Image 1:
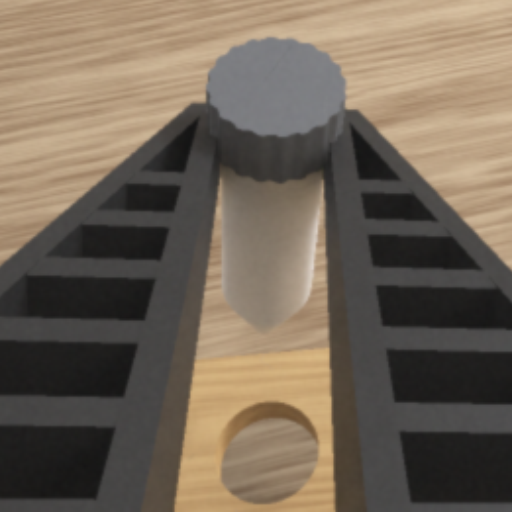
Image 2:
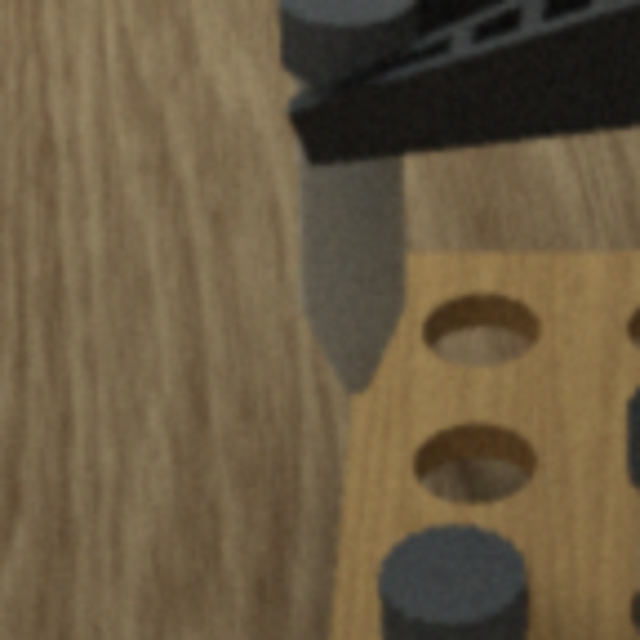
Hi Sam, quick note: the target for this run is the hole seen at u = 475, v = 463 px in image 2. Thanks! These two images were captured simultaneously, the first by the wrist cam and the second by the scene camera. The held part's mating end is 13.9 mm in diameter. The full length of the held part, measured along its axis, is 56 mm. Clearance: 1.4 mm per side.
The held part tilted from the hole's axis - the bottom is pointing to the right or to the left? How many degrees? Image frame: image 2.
left, 1.4 degrees

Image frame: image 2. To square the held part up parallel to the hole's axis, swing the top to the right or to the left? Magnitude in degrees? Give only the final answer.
left, 1.4 degrees

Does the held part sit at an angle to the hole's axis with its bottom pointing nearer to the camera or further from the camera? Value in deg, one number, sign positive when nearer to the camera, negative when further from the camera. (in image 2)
7.6

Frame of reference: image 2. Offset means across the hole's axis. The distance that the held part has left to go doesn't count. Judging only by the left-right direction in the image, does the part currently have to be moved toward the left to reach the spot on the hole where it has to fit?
No

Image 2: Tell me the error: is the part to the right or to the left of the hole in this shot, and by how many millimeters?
To the left, 15 millimeters

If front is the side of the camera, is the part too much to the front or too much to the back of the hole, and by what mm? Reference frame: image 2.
Too much to the back, 2 mm.

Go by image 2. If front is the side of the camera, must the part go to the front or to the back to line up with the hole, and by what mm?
To the front, 2 mm.
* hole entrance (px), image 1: x=267, y=450
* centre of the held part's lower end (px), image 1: x=264, y=324
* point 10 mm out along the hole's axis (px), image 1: x=260, y=422
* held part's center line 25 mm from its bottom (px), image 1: x=269, y=234
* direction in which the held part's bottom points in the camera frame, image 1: [-0.10, 0.73, 0.68]
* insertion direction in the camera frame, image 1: [0.04, 0.74, 0.68]
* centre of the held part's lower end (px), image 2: x=355, y=387
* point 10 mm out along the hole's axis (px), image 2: x=472, y=403
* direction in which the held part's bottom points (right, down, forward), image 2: [0.00, 0.93, 0.37]
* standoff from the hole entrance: 12 mm
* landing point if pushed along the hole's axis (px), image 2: x=359, y=459
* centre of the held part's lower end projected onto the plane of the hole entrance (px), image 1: x=272, y=362
